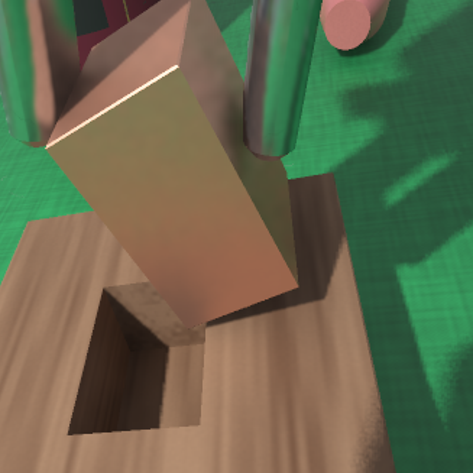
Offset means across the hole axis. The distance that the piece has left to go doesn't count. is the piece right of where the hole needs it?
yes
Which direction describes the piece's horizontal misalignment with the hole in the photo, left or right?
Right
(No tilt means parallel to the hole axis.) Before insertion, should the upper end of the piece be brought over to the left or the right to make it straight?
right
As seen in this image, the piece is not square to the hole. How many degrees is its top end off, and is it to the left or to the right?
18 degrees, to the left
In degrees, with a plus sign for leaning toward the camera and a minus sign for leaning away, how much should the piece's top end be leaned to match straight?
+4°
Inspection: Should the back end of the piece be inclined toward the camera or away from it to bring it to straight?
The back end should be inclined 4° toward the camera.
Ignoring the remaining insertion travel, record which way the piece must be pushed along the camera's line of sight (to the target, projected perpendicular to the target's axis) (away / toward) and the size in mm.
Toward, 13.1 mm
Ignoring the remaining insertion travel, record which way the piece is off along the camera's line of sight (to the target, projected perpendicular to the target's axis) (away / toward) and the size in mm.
Away, 13.1 mm
